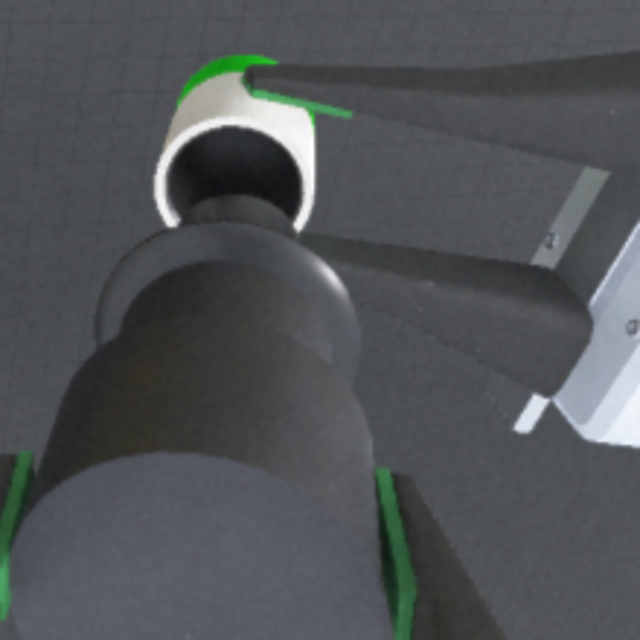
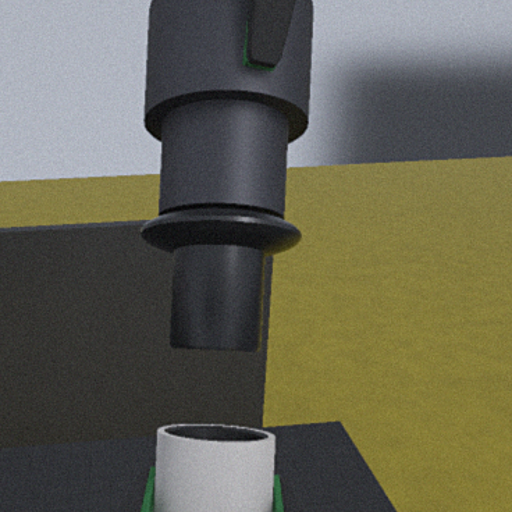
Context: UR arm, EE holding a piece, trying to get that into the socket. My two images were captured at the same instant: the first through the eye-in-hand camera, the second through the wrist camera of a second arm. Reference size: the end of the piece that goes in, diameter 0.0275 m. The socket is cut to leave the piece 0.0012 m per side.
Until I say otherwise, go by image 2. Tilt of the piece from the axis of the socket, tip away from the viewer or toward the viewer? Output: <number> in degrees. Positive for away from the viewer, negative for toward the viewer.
0
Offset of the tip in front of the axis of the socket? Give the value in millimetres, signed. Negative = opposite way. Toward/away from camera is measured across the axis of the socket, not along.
3
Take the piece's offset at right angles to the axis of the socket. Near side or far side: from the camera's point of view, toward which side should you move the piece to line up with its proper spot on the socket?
Far side
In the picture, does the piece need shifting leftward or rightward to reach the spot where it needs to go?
It needs shifting rightward.
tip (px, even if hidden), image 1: [236, 251]
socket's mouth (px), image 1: [233, 190]
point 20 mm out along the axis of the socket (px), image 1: [227, 229]
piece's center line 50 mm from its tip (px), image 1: [218, 388]
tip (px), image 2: [214, 350]
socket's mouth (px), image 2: [215, 432]
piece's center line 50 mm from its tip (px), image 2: [222, 184]
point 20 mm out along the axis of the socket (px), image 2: [218, 367]
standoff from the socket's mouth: 25 mm
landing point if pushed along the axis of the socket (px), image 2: [210, 433]
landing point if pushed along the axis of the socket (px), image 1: [243, 200]
